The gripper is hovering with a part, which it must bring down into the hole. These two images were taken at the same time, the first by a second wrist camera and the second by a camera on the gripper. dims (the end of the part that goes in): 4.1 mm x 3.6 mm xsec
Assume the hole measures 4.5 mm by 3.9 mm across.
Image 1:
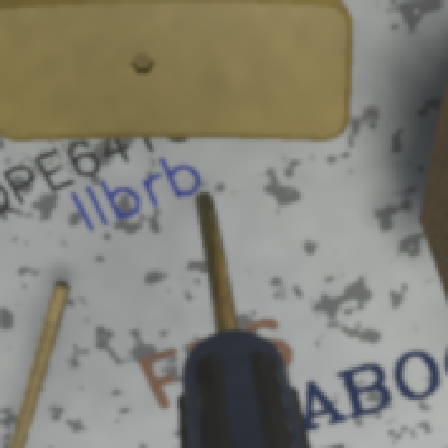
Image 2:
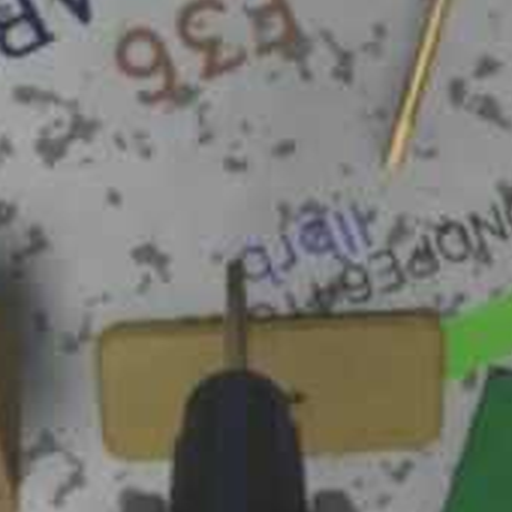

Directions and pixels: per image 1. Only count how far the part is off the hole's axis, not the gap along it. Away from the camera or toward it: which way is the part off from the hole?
away
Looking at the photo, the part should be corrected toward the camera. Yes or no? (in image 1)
Yes
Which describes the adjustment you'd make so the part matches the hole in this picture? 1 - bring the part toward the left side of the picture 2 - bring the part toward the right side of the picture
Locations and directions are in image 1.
1
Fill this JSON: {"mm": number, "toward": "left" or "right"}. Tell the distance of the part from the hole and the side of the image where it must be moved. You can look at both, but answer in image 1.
{"mm": 10, "toward": "left"}
